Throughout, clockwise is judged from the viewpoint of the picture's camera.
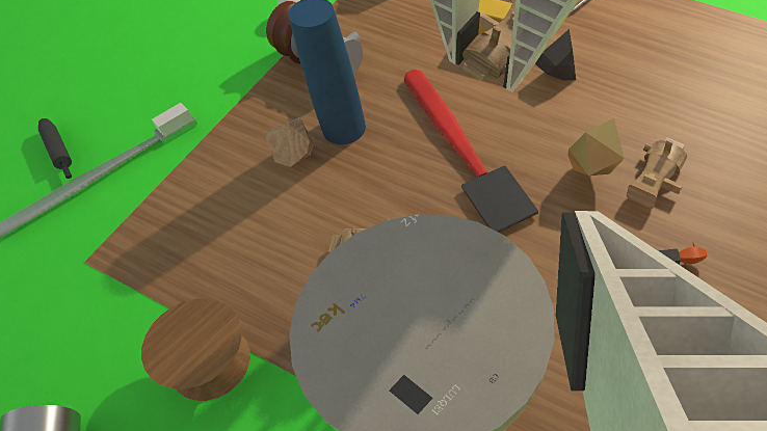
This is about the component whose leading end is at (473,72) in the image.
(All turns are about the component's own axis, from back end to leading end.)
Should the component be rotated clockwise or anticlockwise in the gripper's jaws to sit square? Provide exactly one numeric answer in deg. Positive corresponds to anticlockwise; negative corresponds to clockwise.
5

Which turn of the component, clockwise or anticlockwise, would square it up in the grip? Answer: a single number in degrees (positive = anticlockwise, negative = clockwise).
5
